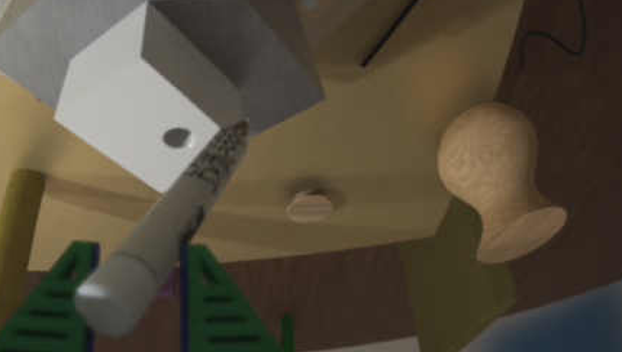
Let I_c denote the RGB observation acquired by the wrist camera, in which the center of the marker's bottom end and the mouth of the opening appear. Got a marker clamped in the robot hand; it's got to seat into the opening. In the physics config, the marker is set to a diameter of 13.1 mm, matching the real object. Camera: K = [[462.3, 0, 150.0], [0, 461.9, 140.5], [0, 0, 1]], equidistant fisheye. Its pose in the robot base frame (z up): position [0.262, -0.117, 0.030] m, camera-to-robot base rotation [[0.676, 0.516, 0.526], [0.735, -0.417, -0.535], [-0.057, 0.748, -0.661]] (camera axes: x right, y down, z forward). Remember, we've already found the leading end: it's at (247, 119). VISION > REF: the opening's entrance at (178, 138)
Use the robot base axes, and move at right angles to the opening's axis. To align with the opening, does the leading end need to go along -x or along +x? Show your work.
Move right ≈ -30.3 mm, along [0.58, 0.82, 0.00]
Move to the far side ≈ 12.4 mm, along [0.82, -0.58, 0.00]
x: -30.3 × 0.58 + 12.4 × 0.82 = -7.4 mm
=> -x
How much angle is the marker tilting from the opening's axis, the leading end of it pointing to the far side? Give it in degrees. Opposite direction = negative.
29
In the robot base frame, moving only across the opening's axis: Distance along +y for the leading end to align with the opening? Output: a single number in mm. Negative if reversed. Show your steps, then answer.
Move right ≈ -30.3 mm, along [0.58, 0.82, 0.00]
Move to the far side ≈ 12.4 mm, along [0.82, -0.58, 0.00]
y: -30.3 × 0.82 + 12.4 × -0.58 = -32.0 mm
=> -32.0
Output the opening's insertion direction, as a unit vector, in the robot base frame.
[0.00, 0.00, -1.00]
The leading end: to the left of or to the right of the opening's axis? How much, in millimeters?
Right, 30.3 mm
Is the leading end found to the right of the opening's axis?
Yes
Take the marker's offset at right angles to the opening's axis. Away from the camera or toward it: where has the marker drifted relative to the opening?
Toward it
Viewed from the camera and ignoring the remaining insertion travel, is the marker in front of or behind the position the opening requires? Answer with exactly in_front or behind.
in_front
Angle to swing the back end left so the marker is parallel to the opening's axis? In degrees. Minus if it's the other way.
-17
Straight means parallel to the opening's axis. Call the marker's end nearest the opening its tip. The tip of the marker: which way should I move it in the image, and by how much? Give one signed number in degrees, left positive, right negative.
17°
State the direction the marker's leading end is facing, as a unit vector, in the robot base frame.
[0.55, -0.03, -0.84]
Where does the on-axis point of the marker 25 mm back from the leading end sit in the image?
(233, 139)
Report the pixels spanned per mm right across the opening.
2.2
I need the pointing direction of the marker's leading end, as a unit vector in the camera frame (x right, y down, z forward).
[0.40, -0.33, 0.86]
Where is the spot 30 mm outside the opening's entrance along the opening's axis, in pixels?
(177, 194)
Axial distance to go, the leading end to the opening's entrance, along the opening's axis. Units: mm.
1.8 mm
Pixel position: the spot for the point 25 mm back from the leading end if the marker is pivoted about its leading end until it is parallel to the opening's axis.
(252, 166)
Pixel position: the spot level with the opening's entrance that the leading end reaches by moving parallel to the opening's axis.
(247, 116)
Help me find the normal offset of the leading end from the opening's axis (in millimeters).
32.7 mm
